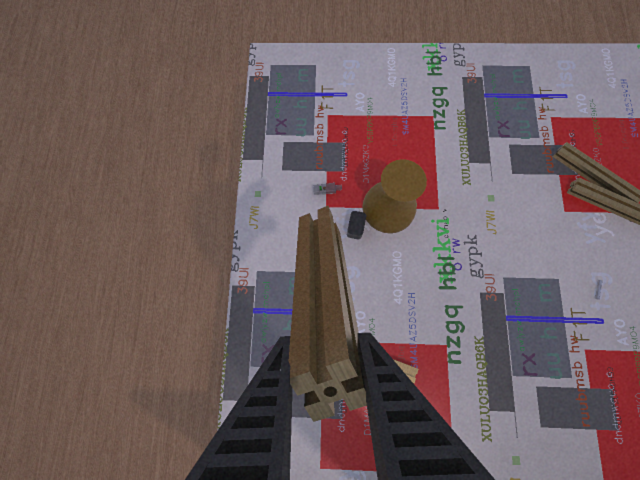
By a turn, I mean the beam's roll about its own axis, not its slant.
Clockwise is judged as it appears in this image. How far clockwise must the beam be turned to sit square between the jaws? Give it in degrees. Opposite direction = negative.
20.6
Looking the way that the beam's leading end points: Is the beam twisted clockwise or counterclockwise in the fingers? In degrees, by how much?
Counterclockwise, 20.6°
